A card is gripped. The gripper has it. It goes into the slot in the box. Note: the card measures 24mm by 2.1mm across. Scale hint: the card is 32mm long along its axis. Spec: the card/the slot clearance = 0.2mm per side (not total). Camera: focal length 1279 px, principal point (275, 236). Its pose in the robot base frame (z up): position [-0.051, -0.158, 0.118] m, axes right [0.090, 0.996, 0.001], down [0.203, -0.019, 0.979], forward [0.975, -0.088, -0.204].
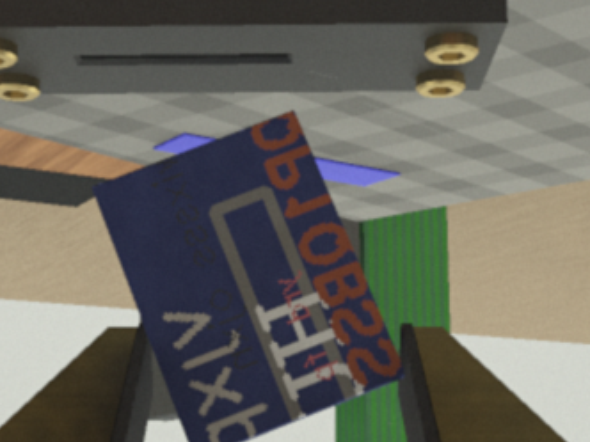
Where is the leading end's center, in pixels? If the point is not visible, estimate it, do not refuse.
(193, 150)
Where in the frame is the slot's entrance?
(183, 59)
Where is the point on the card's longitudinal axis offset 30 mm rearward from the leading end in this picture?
(294, 401)
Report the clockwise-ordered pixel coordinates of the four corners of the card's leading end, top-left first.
(90, 186), (293, 109), (293, 115), (93, 191)
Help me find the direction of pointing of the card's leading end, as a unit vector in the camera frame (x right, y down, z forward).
[-0.37, -0.90, 0.22]
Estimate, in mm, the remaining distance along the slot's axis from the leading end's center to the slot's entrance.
12.4 mm
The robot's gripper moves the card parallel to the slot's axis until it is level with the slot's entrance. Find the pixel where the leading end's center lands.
(195, 44)
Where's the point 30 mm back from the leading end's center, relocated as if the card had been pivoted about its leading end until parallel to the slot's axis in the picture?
(190, 422)
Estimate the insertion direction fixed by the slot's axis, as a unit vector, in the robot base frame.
[0.00, 0.00, -1.00]
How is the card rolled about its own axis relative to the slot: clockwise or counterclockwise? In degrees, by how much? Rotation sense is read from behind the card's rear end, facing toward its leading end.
Clockwise, 1°
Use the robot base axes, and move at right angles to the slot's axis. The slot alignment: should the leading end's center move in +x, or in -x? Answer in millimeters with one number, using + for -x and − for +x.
-4.8
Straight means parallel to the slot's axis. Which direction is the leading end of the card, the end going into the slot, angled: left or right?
left
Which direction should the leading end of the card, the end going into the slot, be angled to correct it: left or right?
right
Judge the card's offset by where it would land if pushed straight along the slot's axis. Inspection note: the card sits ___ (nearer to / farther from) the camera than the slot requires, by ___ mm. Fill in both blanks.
Nearer to, 5.1 mm
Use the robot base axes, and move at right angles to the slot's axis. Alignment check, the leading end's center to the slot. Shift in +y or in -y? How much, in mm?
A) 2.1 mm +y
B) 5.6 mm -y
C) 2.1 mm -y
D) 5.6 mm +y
C
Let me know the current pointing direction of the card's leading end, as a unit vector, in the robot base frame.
[0.00, -0.37, -0.93]
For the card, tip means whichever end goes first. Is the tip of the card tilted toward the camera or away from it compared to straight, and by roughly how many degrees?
Away from the camera, 4°
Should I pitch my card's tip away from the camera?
No.
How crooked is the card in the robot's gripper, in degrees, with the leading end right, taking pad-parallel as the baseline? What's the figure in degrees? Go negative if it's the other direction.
-22
